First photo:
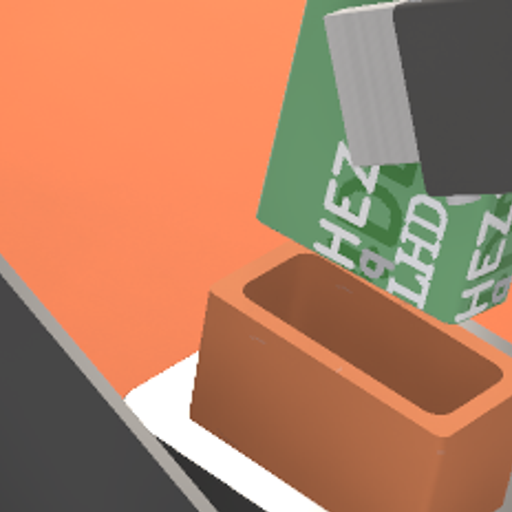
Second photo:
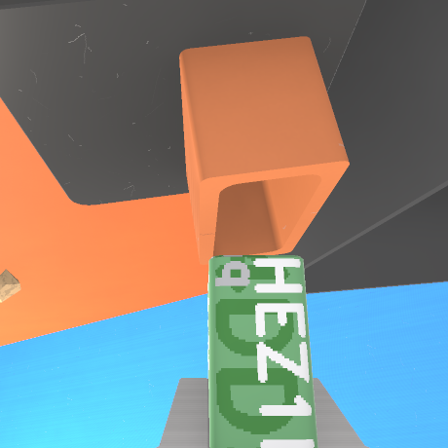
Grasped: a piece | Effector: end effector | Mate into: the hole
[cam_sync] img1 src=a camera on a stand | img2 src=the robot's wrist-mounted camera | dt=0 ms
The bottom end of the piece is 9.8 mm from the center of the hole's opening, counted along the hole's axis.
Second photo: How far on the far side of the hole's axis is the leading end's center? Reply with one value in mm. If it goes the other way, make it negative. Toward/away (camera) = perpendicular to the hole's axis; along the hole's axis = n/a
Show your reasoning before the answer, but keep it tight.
The second photo: leading end at (246,279), hole at (257,225)
The first photo: leading end at (379,259), hole at (371,331)
Let g be the gap along the axis, d the offset away from the second photo's camera, and s the offset to the right in the second photo
s ≈ -4.4 mm
In the second photo it looks 10.2 mm out along the axis: 0.94 g + 0.34 d + 0.01 s = 10.2
In the first photo it looks -1.2 mm across the axis (right is positive): -0.93 d - 0.38 s = -1.2
Solving: g = 9.8 mm, d = 3.1 mm
=> 3.1

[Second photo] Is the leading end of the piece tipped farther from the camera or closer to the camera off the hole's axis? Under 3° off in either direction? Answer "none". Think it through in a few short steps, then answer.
If it were straight, the piece would be seen about 77° from end-on
It's seen about 78° from end-on
Its back end leans 78 - 77 = 1° farther from the camera, so its leading end points closer to the camera
=> none

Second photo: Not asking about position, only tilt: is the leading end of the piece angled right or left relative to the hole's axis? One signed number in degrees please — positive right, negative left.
9
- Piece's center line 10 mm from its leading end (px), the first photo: (394,201)
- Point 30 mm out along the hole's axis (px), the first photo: (406,169)
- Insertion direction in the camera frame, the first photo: [-0.06, 0.75, 0.66]
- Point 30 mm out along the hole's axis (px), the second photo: (289,379)
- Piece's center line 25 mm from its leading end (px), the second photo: (250,412)
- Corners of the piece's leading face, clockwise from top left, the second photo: (211,255), (302,255), (268,294), (209,294)
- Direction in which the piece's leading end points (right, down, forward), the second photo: [0.00, -0.95, 0.33]
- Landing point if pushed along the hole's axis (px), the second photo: (237,234)
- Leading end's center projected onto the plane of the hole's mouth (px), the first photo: (368,310)

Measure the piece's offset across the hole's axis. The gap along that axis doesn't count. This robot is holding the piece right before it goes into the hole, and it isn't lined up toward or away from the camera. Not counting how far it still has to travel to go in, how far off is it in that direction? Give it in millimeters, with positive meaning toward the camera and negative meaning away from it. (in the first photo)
-5.2 mm

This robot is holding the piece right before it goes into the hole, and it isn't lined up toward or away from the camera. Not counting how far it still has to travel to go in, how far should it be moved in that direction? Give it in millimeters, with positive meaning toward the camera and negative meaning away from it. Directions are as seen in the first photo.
+5.2 mm
